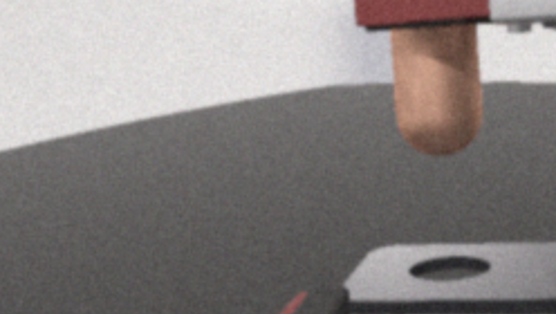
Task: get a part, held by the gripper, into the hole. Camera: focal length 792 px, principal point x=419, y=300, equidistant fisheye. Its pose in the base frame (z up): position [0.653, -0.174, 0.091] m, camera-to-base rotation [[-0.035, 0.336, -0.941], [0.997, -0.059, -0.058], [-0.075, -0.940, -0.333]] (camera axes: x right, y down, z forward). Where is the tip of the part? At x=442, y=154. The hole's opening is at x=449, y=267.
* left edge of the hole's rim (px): x=408, y=270
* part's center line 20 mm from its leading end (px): x=437, y=78
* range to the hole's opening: 21.4 cm
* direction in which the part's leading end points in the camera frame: [0.08, 0.94, 0.33]
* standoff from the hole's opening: 31.0 mm
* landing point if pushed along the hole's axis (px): x=450, y=268
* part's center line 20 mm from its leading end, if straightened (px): x=437, y=78
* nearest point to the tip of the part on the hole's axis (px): x=442, y=154
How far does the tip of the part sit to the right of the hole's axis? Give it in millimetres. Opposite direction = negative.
0.1
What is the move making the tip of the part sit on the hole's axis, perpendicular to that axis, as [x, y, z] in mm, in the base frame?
[-0.8, -0.1, 0.0]
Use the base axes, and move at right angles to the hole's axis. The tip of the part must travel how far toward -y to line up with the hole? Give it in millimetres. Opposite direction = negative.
0.1
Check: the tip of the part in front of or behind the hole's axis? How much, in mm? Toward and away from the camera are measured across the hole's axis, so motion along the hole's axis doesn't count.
0.9 mm in front
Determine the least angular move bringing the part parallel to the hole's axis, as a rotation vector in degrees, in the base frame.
[0, 0, 0]
